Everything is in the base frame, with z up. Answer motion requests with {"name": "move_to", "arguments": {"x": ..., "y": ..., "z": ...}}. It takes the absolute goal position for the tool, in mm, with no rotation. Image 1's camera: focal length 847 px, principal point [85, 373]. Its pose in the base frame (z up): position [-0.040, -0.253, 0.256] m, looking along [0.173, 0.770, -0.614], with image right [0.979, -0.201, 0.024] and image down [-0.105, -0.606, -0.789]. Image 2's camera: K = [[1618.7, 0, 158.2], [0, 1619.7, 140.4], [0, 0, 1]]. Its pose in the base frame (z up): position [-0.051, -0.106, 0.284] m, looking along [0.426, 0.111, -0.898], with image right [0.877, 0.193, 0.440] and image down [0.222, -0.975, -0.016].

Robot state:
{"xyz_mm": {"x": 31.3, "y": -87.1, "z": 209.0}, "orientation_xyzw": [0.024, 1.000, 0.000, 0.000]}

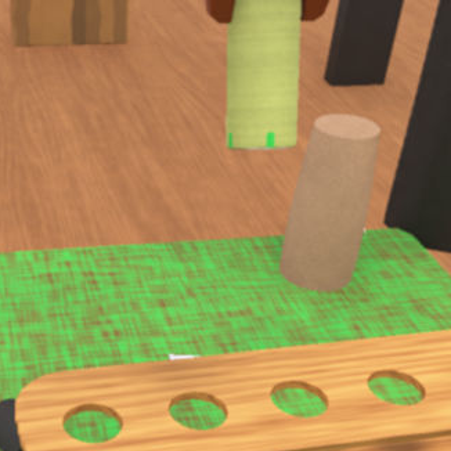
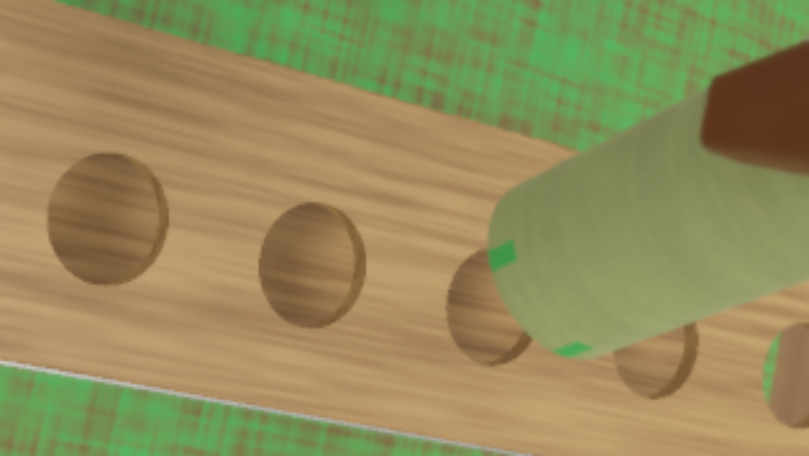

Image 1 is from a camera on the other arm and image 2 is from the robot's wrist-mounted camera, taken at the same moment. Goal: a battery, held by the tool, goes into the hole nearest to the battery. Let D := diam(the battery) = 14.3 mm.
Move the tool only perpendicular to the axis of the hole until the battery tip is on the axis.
{"name": "move_to", "arguments": {"x": 25.8, "y": -86.3, "z": 209.0}}
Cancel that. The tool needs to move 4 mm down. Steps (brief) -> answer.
Now at {"x": 31.3, "y": -87.1, "z": 209.0}
Move by {"x": 0.0, "y": 0.0, "z": -4.0}
x: 31.3 + 0.0 = 31.3
y: -87.1 + 0.0 = -87.1
z: 209.0 - 4.0 = 205.0
Answer: {"name": "move_to", "arguments": {"x": 31.3, "y": -87.1, "z": 205.0}}
